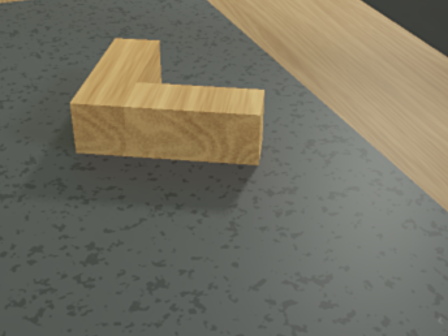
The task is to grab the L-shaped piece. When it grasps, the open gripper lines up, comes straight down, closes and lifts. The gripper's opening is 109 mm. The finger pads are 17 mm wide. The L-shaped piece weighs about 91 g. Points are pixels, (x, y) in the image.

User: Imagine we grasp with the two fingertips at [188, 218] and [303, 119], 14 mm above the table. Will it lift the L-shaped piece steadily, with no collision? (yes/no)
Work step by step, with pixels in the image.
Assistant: Way in: clear.
The fingers overlap it by 17 mm from their tips.
They only catch its edge, so the first finger pushes it aside.
Answer: no
